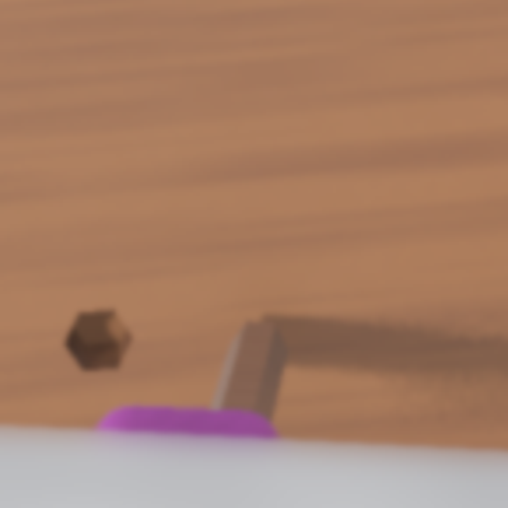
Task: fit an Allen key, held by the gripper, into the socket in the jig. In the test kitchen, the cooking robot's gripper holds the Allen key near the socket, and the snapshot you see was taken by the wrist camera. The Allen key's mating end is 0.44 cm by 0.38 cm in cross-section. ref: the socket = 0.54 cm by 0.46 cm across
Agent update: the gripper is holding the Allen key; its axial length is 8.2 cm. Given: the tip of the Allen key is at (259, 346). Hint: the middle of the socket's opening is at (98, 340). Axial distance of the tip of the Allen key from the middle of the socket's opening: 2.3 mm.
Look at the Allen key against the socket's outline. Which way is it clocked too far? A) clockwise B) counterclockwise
A
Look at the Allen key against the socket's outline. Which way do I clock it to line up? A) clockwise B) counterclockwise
B
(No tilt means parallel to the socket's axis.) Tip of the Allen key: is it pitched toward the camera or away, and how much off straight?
Away, 5°
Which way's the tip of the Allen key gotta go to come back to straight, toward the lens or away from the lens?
Toward
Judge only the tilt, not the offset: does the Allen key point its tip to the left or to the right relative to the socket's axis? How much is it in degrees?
Right, 7 degrees
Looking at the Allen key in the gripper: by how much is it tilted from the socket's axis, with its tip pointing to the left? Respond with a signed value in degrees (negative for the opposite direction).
-7
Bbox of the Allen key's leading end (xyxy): [231, 320, 287, 373]
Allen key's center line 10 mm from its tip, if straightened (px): (264, 401)
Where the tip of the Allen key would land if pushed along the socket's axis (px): (258, 335)
